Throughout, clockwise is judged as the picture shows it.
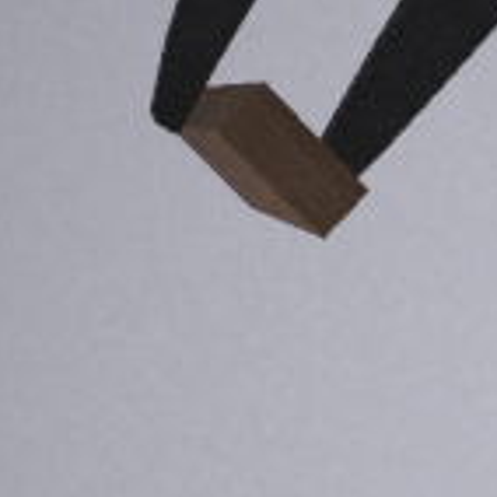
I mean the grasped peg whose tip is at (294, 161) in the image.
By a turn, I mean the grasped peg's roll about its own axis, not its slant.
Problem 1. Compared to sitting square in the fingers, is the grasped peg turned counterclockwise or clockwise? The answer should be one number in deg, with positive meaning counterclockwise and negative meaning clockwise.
-16
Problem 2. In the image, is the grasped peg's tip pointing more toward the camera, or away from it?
Toward
